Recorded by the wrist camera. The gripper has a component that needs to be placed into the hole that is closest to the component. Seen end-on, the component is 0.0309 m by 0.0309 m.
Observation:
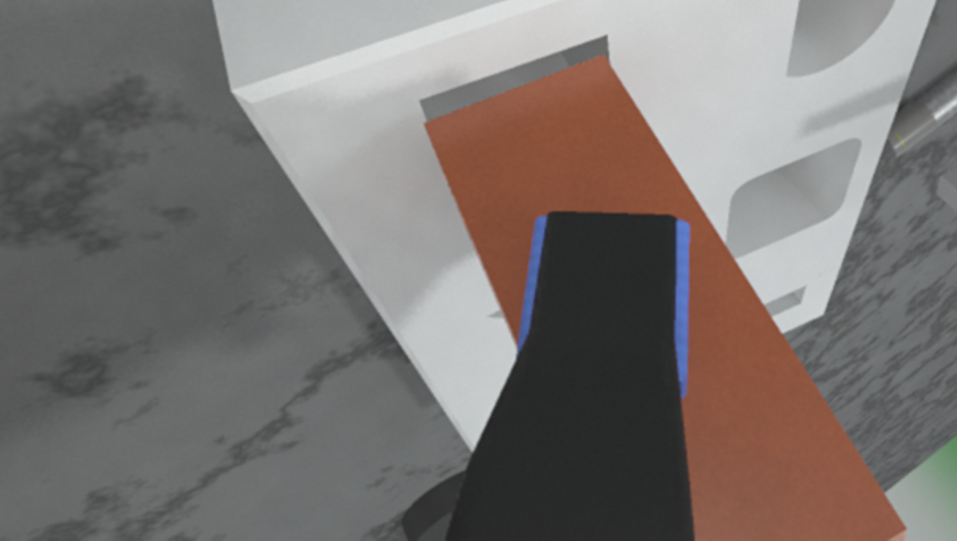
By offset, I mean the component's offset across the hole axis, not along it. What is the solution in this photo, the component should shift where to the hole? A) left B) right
B
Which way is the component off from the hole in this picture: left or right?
left
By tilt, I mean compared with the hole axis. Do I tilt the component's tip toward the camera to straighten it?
No.
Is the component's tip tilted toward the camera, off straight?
Yes.
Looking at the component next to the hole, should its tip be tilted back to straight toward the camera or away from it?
Its tip should be tilted back away from the camera.
